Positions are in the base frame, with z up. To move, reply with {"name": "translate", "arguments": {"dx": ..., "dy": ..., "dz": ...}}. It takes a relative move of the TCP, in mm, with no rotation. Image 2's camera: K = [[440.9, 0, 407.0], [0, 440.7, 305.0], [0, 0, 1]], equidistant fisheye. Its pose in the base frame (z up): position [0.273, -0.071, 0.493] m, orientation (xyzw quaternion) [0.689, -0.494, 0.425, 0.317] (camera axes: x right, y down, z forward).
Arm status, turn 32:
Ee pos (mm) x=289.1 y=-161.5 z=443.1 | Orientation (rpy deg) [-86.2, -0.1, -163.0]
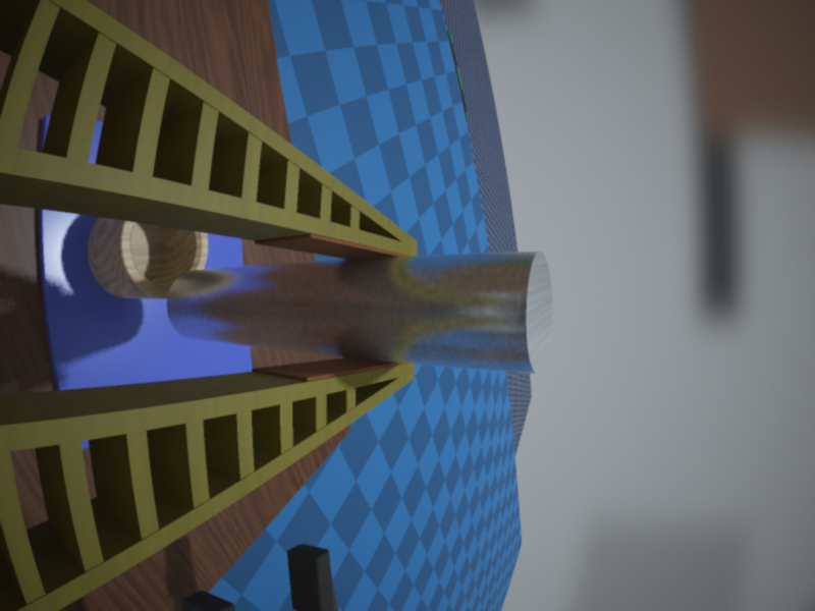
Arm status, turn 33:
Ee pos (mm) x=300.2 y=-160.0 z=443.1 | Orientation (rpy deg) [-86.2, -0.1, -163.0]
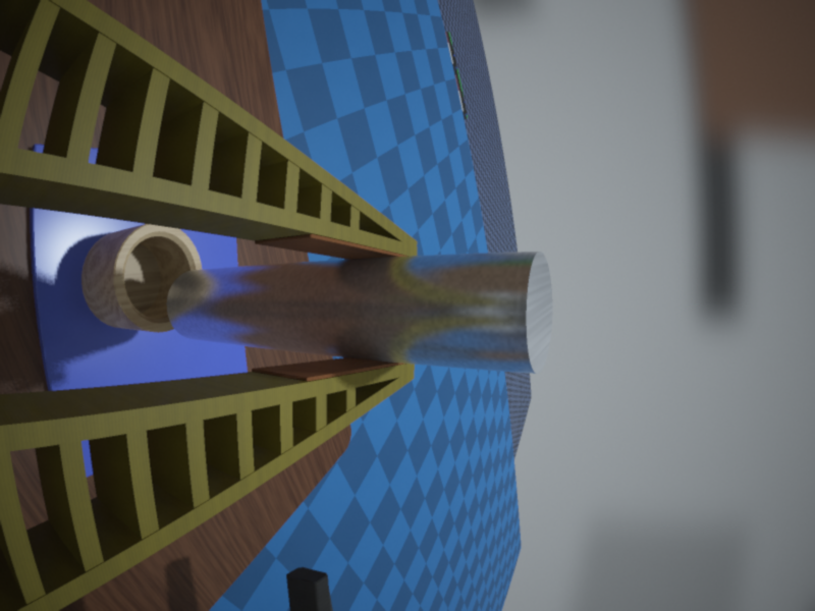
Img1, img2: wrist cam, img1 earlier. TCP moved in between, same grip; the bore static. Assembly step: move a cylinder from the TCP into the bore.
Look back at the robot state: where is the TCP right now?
x=300.2 y=-160.0 z=443.1
